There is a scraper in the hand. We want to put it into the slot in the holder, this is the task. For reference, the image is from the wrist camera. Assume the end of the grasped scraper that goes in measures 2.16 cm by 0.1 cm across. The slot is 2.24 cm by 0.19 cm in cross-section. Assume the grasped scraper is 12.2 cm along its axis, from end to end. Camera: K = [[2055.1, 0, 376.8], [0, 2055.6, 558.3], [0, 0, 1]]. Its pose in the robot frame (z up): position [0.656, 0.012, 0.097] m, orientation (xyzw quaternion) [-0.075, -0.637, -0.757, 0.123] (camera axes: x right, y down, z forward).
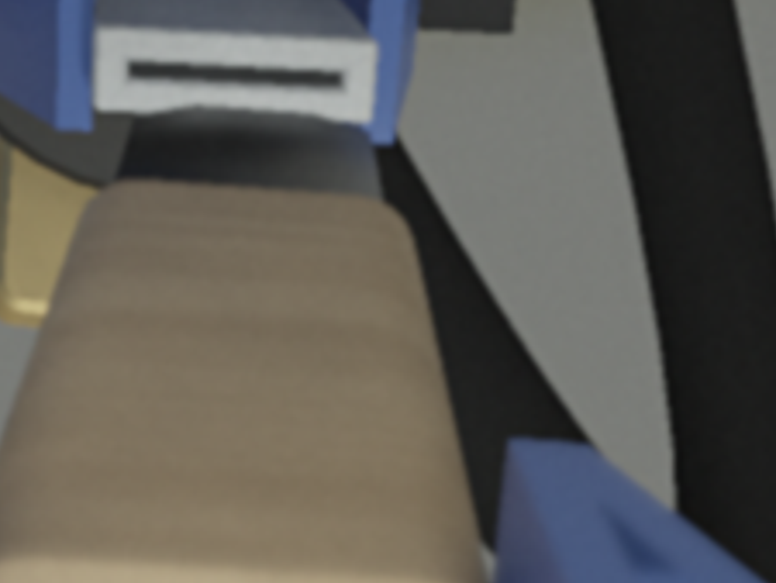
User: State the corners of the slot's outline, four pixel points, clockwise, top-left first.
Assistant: (128, 60), (344, 72), (343, 89), (127, 79)

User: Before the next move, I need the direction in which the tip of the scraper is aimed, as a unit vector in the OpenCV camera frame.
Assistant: [-0.04, -0.41, 0.91]

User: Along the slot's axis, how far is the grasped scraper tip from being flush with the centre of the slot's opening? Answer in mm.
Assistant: Hard to tell from nearly end-on: roughly 7 to 30 mm. A look from the side would settle it.

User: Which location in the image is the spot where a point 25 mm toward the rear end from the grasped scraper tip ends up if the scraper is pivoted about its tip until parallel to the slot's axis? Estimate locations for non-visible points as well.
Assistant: (285, 175)

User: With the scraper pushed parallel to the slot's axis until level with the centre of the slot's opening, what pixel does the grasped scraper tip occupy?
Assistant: (235, 72)

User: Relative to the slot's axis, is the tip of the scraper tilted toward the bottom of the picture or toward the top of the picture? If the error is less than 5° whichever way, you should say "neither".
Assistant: neither

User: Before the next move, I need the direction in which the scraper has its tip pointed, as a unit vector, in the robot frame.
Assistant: [-0.11, 0.97, -0.23]

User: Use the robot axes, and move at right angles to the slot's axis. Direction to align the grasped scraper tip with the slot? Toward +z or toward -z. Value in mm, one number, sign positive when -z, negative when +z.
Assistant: 0

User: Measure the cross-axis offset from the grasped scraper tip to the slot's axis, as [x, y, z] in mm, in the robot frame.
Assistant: [-0.1, 0.1, 0.3]

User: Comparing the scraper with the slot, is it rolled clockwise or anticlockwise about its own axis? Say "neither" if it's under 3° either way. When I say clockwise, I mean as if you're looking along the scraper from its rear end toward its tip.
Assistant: neither

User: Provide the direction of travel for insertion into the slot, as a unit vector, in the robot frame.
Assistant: [0.00, 0.96, -0.28]
